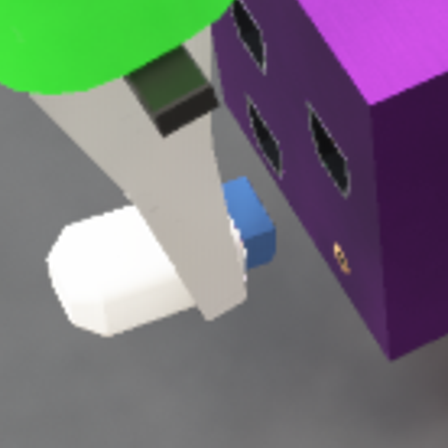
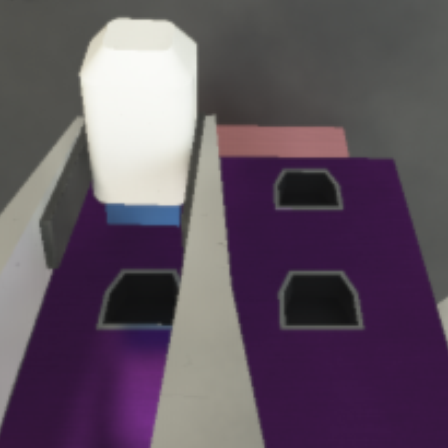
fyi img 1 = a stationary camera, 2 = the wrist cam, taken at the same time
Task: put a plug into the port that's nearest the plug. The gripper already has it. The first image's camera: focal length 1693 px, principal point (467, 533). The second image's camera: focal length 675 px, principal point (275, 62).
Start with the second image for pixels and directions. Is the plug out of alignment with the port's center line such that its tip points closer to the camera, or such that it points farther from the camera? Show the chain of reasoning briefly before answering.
Tip at (147, 201)
30 mm back along its center line: (142, 104)
If it were straight, that would be at (140, 95)
The difference has a component of 9.0 px closer to the camera
At about 2.55 px/mm, that's 9.0 / 2.55 = 3.5 mm
Its rear end leans asin(3.5 / 30) = 7° that way, so its tip points farther from the camera
=> farther
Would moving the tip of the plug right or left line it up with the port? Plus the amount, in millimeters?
left, 2.5 mm
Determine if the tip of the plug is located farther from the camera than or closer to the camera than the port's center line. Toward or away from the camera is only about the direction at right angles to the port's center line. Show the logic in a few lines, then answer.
The second image: tip at (147, 201), port at (144, 298)
The first image: tip at (261, 223), port at (329, 154)
Let g be the gap along the axis, d the offset away from the second image's camera, and s the offset to the right in the second image
s ≈ 2.5 mm
In the second image it looks 21.7 mm out along the axis: 0.66 g + 0.75 d - 0.01 s = 21.7
In the first image it looks 20.5 mm out along the axis: 0.97 g + 0.16 d + 0.17 s = 20.5
Solving: g = 18.6 mm, d = 12.6 mm
=> farther
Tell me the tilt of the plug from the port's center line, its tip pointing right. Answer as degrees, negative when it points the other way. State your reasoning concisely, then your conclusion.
Tip at (147, 201)
30 mm back along its center line: (142, 104)
If it were straight, that would be at (140, 95)
The difference has a component of 1.9 px right
At about 4.77 px/mm, that's 1.9 / 4.77 = 0.4 mm
Its rear end leans asin(0.4 / 30) = 1° that way, so its tip points left
=> -1
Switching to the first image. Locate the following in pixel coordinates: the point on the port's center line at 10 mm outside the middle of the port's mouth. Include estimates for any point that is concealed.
(289, 172)
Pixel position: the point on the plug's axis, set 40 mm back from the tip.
(94, 279)
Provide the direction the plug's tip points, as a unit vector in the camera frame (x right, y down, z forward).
[0.88, -0.36, 0.30]
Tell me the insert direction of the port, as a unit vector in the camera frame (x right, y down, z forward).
[0.87, -0.44, 0.22]
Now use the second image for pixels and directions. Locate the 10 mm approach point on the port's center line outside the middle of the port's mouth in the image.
(142, 268)
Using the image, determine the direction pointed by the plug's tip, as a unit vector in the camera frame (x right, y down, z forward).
[-0.08, 0.80, 0.59]
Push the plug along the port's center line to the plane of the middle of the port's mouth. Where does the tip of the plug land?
(151, 257)
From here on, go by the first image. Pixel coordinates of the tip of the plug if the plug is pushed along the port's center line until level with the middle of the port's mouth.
(333, 190)
